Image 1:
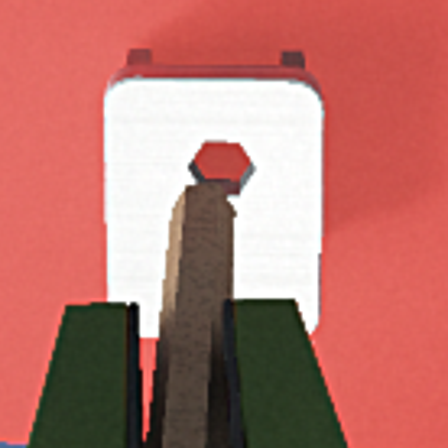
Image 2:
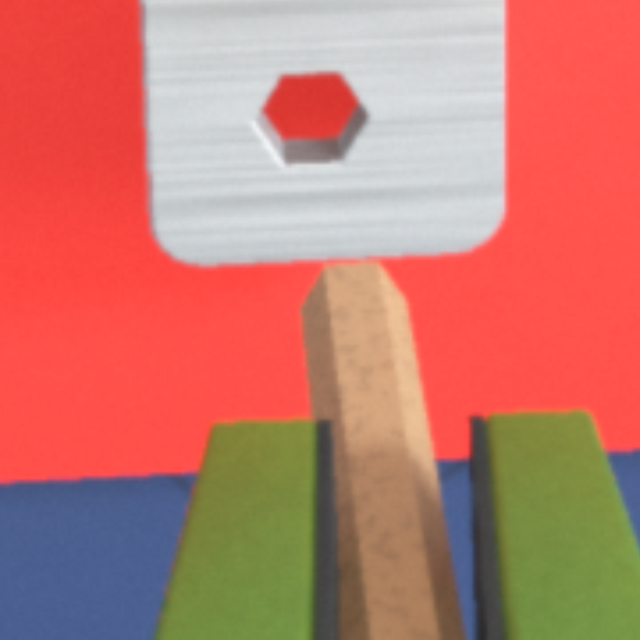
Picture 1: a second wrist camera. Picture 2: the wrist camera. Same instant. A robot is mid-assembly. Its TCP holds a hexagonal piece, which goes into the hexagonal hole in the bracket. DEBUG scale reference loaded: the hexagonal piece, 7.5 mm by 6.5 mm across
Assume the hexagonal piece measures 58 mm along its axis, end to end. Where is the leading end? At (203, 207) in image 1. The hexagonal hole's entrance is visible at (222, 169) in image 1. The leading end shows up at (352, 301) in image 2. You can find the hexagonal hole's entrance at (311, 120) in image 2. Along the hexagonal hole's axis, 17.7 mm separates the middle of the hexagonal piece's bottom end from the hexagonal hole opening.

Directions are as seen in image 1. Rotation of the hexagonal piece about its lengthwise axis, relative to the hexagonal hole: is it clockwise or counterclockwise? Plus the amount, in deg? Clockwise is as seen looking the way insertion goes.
counterclockwise, 1°

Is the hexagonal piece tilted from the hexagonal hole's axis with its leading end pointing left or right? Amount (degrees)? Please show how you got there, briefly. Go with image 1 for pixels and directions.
Leading end at (203, 207)
30 mm back along its center line: (192, 369)
If it were straight, that would be at (194, 369)
The difference has a component of 2.3 px left
At about 10.35 px/mm, that's 2.3 / 10.35 = 0.2 mm
Its tail end leans asin(0.2 / 30) = 0° that way
Answer: 0°

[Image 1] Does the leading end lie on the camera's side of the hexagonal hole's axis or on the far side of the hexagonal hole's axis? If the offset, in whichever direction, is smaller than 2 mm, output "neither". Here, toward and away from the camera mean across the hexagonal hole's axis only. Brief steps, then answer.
Image 1: leading end at (203, 207), hexagonal hole at (222, 169)
Image 2: leading end at (352, 301), hexagonal hole at (311, 120)
Let g be the gap along the axis, d the offset away from image 1's camera, and s the offset to the right in image 1
s ≈ -2.0 mm
In image 1 it looks 4.4 mm out along the axis: 0.49 g + 0.87 d + 0.01 s = 4.4
In image 2 it looks 12.7 mm out along the axis: 0.47 g - 0.88 d - 0.11 s = 12.7
Solving: g = 17.6 mm, d = -4.8 mm
Answer: camera's side
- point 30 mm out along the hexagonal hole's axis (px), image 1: (216, 307)
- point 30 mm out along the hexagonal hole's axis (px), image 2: (336, 339)
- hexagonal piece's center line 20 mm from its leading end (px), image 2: (376, 473)
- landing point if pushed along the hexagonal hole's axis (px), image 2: (336, 176)
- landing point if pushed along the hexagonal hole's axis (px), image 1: (207, 133)
